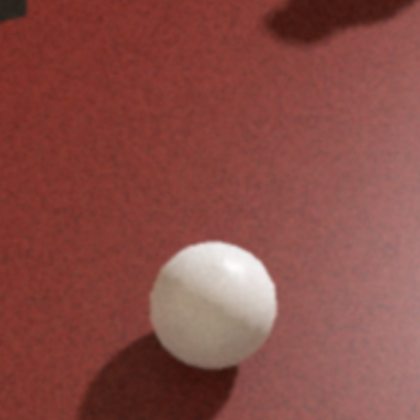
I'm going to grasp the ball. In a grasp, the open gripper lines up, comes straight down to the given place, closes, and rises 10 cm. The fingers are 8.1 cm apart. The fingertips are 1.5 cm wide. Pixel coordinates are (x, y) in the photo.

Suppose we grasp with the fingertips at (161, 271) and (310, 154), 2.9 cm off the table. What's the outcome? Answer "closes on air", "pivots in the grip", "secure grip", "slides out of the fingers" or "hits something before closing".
hits something before closing
